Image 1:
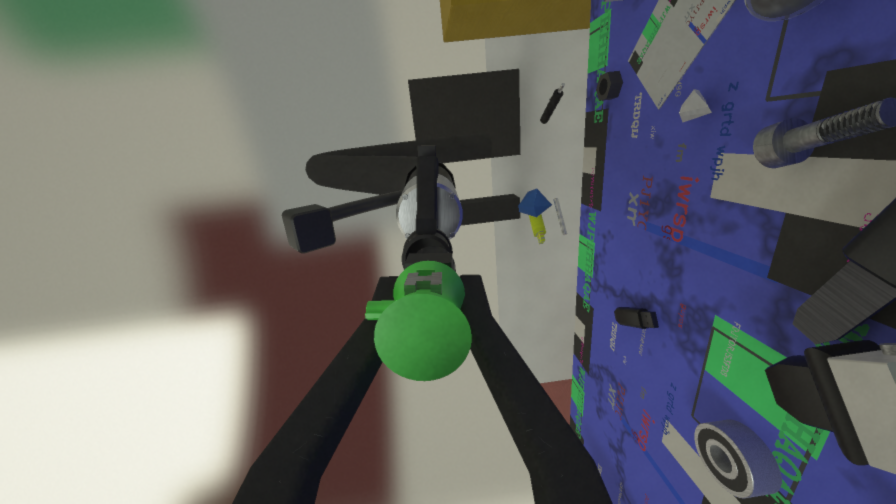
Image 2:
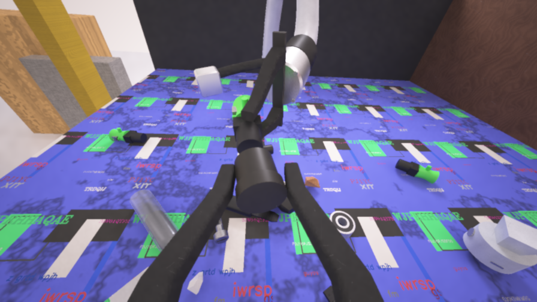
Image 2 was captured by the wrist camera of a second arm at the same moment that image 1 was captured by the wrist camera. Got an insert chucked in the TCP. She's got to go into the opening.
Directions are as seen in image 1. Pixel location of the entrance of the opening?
(426, 259)
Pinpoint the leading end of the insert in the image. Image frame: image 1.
(433, 267)
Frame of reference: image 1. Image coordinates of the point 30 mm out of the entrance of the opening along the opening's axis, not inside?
(425, 272)
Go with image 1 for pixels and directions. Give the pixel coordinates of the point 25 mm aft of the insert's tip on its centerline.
(430, 286)
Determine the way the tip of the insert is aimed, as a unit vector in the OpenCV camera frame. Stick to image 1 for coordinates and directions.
[0.00, -0.25, 0.97]
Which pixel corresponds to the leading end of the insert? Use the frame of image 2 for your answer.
(250, 149)
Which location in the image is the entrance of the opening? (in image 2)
(253, 162)
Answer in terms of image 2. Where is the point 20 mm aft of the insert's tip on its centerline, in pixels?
(248, 133)
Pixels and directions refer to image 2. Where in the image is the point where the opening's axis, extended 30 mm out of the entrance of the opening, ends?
(247, 137)
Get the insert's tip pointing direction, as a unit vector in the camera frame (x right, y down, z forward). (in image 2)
[0.14, 0.69, -0.71]
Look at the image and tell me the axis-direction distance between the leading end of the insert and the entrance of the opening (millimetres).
19
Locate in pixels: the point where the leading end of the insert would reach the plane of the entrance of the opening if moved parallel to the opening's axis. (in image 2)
(254, 165)
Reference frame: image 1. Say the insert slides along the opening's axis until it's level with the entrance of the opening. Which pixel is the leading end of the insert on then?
(433, 259)
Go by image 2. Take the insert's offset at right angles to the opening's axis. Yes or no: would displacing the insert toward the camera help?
Yes
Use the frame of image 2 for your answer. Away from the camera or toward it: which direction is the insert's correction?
Toward the camera.
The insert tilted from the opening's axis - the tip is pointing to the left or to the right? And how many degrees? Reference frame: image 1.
2° right
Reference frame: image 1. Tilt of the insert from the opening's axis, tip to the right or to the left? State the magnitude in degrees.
2° right
